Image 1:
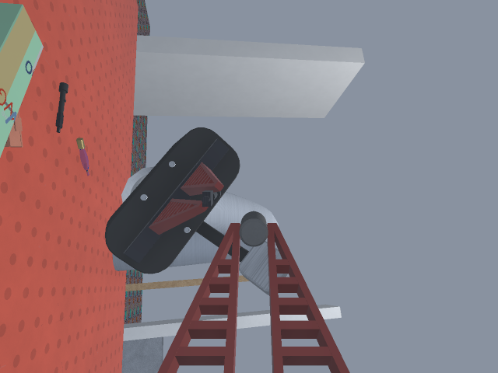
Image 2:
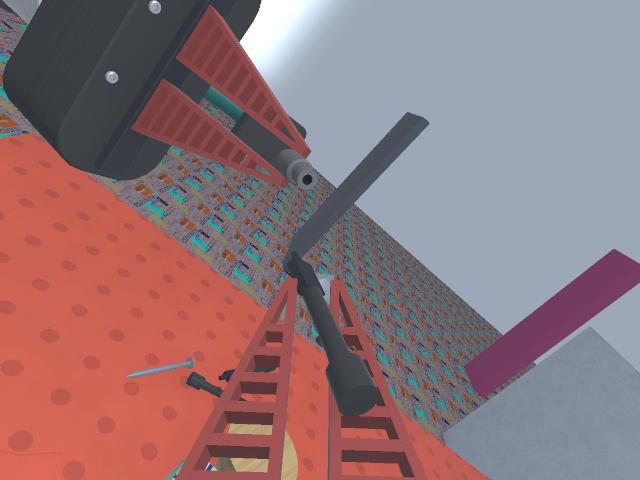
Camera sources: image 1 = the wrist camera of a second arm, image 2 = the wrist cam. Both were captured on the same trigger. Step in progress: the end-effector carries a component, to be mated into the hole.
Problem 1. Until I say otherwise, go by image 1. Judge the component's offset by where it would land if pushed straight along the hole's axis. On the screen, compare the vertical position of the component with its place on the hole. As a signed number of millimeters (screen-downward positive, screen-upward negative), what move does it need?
+6.8 mm
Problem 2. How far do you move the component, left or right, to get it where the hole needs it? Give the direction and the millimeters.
23.8 mm right
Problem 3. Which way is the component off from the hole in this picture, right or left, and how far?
Left, 23.8 mm
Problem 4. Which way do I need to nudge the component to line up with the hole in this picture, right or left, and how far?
Right, 23.8 mm
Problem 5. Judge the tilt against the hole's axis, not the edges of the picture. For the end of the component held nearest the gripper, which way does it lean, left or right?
left
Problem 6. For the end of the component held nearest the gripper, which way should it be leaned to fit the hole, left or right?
right
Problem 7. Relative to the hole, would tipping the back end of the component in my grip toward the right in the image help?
Yes
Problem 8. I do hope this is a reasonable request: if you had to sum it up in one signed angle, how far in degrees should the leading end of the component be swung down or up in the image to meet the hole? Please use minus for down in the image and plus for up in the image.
-4°
